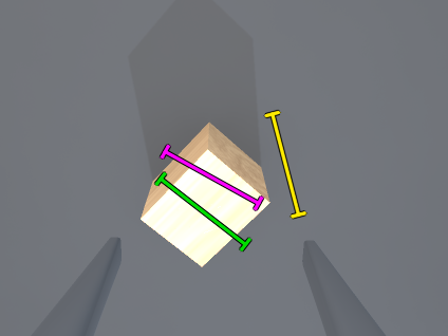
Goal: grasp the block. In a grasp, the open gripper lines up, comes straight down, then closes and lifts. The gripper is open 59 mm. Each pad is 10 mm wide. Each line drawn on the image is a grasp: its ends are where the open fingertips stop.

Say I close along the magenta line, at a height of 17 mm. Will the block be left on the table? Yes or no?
No
